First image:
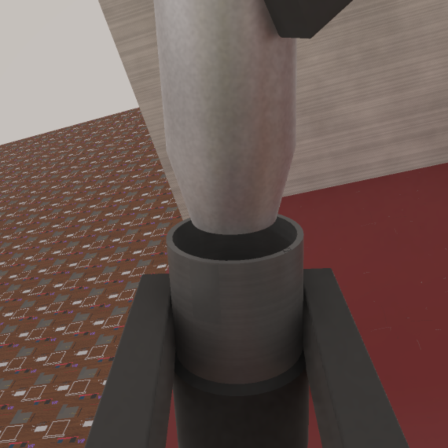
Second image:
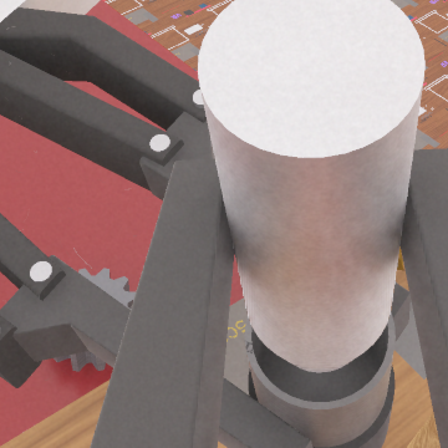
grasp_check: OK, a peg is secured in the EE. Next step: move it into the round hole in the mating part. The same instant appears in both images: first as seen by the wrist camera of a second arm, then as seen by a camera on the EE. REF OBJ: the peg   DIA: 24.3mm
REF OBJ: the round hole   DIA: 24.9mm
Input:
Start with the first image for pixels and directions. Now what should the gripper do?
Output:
It's lined up and straight, so push it straight in.
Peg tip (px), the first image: (234, 218)
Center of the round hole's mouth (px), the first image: (234, 233)
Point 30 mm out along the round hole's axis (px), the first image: (228, 79)
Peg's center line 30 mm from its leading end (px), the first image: (227, 60)
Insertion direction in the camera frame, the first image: [0.04, 0.92, 0.38]
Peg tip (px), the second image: (319, 325)
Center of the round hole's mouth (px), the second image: (319, 332)
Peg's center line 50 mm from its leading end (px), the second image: (315, 190)
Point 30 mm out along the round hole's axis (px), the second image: (317, 263)
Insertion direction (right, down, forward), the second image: [0.03, 0.58, 0.82]
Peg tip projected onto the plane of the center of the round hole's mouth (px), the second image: (319, 332)
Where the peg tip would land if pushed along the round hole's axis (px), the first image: (234, 233)
